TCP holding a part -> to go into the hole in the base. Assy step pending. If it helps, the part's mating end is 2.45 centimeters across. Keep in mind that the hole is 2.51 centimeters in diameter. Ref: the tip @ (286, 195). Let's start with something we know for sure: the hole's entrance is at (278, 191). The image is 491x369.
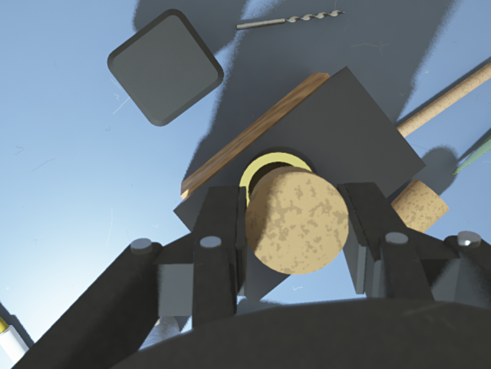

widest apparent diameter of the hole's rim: 61 px
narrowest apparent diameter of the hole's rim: 60 px
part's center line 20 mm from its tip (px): (290, 205)
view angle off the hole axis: 8 deg
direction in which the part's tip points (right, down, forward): [0.04, -0.12, 0.99]
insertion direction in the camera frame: [0.01, -0.09, 1.00]
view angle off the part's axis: 9 deg

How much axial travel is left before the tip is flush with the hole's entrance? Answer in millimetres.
Hard to tell when looking along the axis: probably 25 to 47 mm. A look from the side would settle it.
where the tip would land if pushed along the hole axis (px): (279, 184)

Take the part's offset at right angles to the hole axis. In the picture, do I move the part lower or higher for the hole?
Move it lower in the picture.

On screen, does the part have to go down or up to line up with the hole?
Down

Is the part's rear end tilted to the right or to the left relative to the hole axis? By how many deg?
2 deg left

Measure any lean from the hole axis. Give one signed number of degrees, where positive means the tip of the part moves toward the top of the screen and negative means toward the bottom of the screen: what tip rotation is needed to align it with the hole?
-2

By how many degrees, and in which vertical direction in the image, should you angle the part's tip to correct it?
2° down
